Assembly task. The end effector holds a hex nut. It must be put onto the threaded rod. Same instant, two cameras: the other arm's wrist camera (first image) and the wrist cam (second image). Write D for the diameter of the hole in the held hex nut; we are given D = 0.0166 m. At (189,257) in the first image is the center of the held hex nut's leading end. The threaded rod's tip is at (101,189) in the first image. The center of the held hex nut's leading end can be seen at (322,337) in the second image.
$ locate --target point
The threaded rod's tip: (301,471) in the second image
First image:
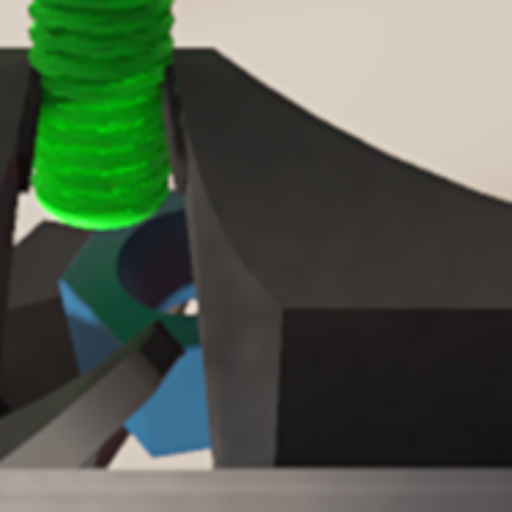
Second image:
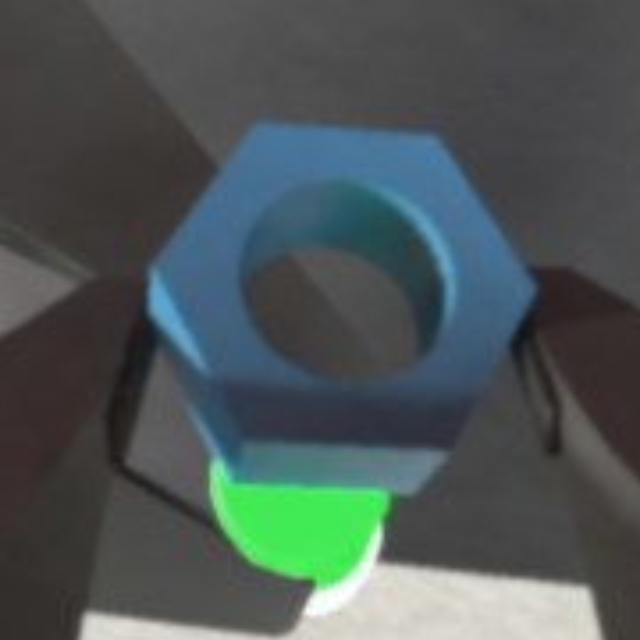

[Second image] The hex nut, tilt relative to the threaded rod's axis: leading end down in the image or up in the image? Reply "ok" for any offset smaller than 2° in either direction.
down
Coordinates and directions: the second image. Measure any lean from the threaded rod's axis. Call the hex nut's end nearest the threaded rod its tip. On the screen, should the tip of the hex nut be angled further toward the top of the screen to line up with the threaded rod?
Yes
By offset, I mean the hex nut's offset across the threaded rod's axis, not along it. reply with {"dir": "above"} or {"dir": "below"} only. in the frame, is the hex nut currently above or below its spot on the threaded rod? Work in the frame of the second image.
{"dir": "above"}
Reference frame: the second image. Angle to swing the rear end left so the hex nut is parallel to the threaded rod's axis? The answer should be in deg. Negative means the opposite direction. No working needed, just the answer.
+8.1
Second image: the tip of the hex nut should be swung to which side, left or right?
right
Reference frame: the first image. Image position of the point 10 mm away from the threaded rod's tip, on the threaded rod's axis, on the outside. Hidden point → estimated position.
(101,265)
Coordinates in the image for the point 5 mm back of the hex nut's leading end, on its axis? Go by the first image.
(195,292)
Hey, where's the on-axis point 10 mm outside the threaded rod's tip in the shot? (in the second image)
(300,454)
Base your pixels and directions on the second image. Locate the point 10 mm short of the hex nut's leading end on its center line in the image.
(340,294)
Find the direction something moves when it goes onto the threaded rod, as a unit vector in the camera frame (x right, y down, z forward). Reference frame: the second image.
[0.01, 0.41, 0.91]
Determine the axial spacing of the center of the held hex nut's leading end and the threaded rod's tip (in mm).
6.4 mm
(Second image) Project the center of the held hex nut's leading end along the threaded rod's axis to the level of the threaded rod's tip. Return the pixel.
(322,354)
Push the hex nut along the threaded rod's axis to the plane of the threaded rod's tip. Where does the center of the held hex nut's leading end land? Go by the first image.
(190,206)
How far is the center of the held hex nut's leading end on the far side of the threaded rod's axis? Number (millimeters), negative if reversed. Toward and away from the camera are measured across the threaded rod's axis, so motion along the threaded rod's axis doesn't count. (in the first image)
-2.9
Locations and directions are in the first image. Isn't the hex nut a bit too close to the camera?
Yes
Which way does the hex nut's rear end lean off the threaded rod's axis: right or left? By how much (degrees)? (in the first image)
right, 9.3°
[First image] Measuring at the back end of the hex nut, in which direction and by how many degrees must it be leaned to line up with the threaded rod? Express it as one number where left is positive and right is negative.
+9.3°
